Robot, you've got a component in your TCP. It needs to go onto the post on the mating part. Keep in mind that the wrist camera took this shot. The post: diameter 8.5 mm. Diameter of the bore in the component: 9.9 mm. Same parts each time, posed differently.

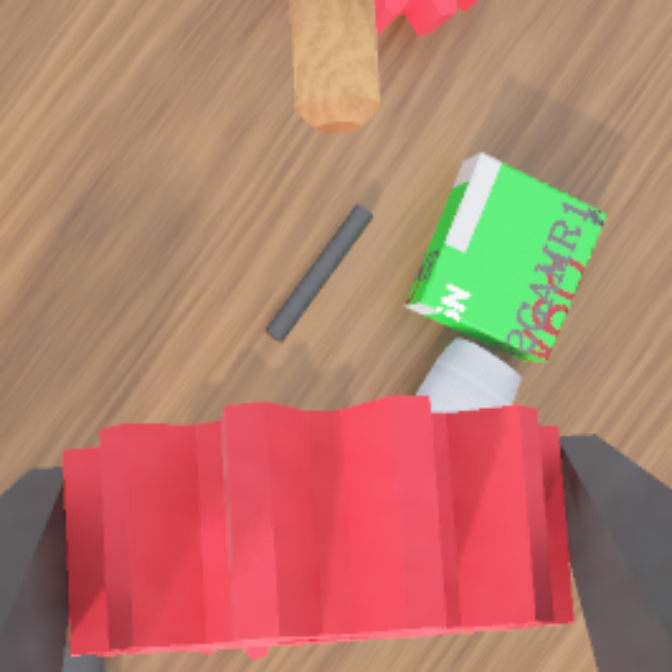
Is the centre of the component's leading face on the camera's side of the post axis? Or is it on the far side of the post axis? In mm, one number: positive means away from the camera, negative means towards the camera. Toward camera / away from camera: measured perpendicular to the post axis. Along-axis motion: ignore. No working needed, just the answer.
-3.3

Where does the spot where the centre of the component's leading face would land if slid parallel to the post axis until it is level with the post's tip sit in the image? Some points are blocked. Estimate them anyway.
(292, 121)

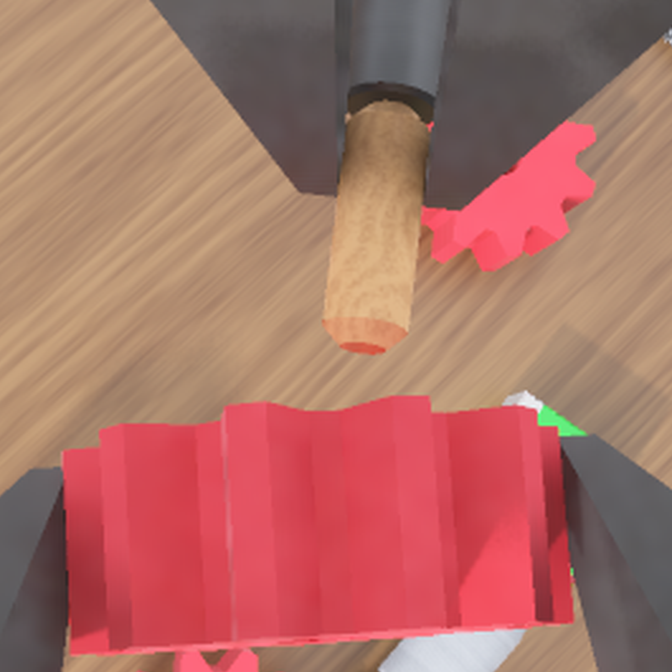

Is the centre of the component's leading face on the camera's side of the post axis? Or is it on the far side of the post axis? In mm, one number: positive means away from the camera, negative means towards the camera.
+2.3

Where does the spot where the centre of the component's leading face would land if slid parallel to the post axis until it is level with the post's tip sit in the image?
(323, 349)

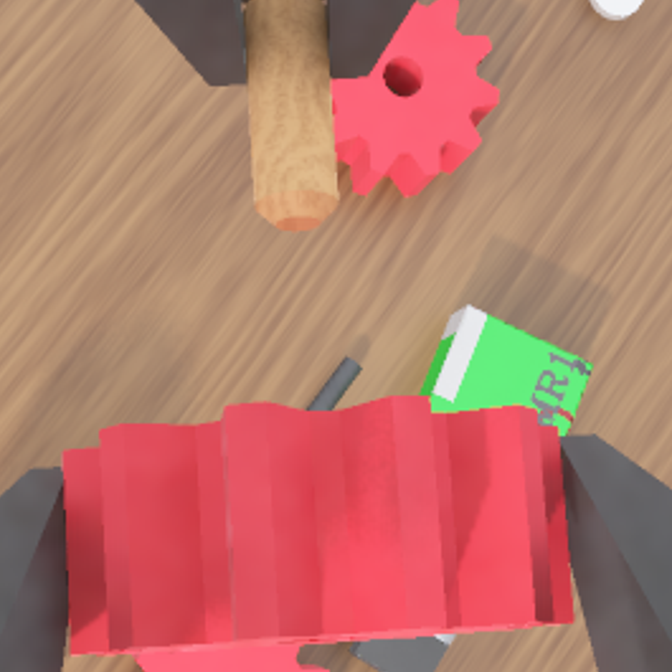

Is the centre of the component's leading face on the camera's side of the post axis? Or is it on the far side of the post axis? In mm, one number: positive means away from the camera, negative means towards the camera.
0.0

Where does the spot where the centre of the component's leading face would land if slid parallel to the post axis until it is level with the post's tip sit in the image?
(297, 224)

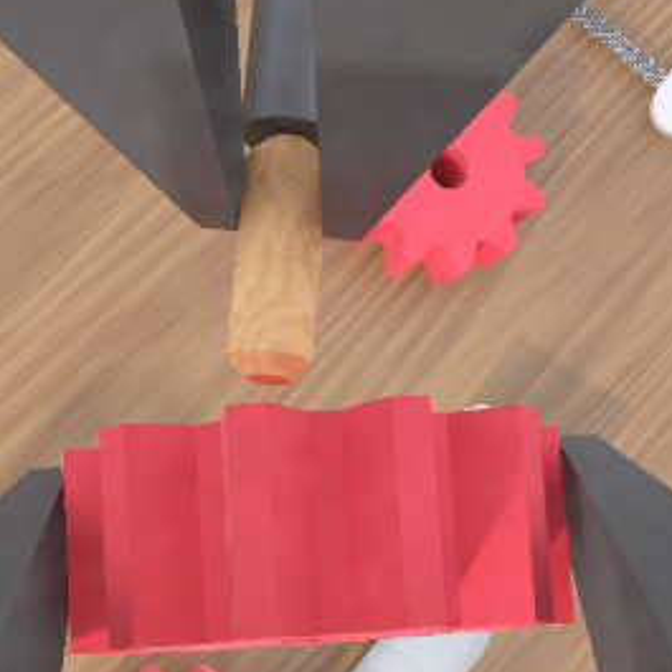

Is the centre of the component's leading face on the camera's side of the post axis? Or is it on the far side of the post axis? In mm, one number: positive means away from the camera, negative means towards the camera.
+0.2

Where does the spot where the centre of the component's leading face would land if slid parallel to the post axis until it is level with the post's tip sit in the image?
(317, 385)

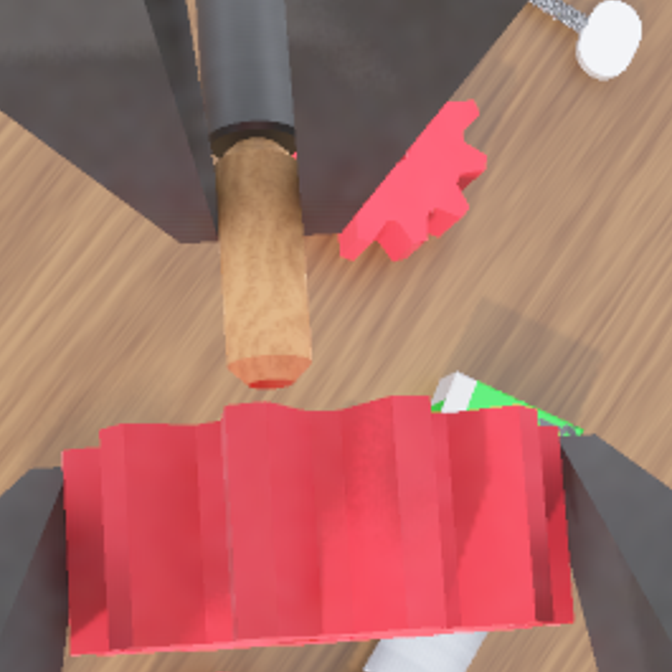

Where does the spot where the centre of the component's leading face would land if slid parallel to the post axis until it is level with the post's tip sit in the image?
(307, 381)

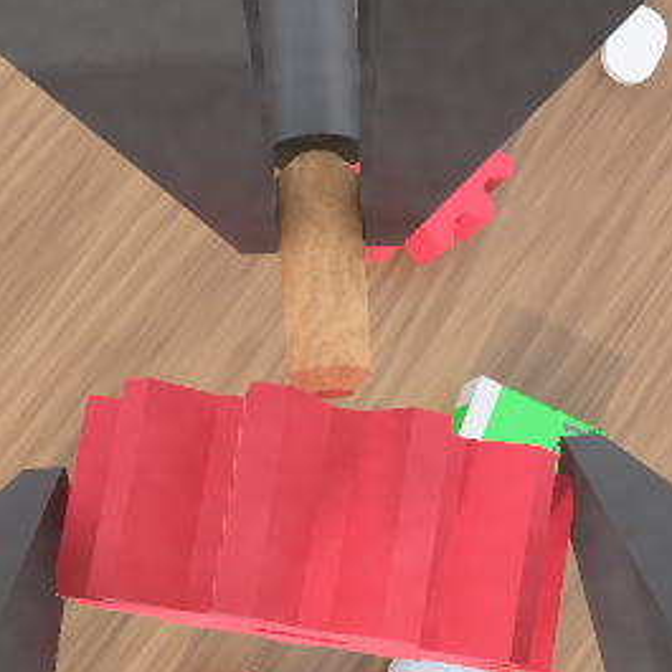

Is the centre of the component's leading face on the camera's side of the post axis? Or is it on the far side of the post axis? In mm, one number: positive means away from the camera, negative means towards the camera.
-1.4

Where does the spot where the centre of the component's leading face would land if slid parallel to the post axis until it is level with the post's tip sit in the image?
(328, 391)

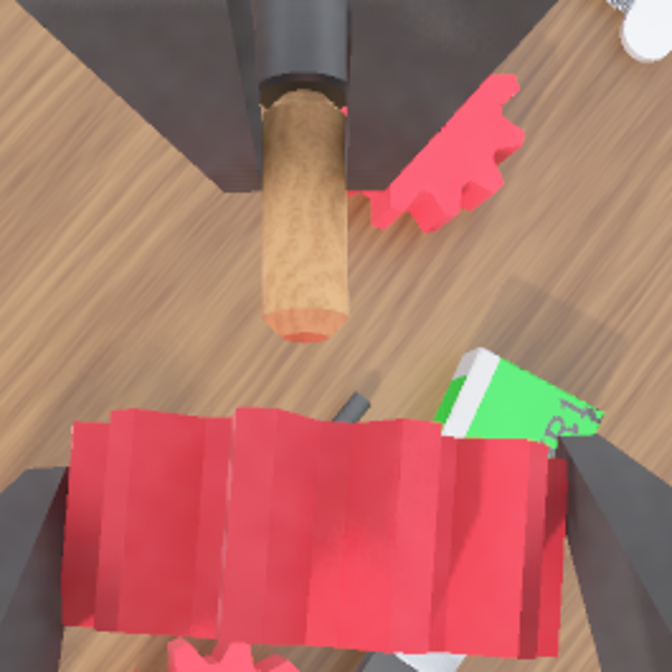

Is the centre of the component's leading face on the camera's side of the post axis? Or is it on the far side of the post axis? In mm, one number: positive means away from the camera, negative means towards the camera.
+0.2

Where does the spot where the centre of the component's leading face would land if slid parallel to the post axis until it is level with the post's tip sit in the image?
(320, 338)

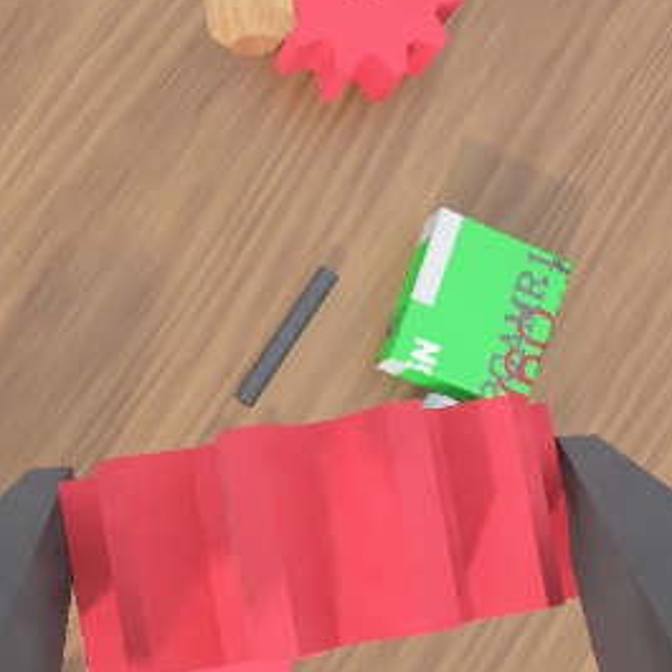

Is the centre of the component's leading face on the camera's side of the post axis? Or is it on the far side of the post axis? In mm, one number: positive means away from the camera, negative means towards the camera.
+5.3

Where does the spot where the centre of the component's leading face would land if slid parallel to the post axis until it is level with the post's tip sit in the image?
(261, 67)
